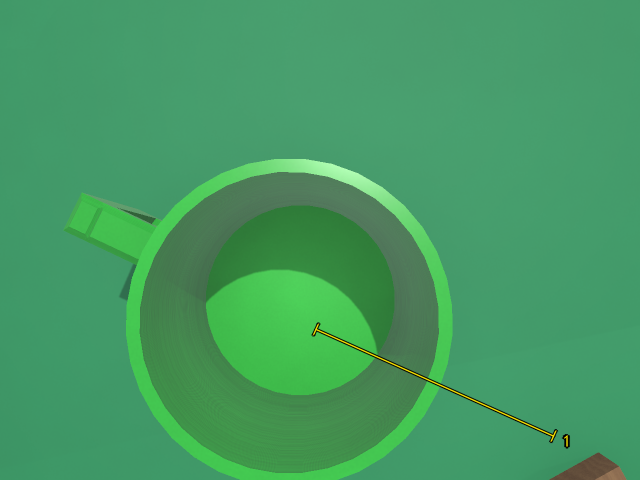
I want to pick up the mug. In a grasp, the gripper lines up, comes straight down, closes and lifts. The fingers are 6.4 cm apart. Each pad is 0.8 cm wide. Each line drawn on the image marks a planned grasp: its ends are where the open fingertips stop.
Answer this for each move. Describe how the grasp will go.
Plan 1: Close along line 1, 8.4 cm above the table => The fingers miss it, and close on air.
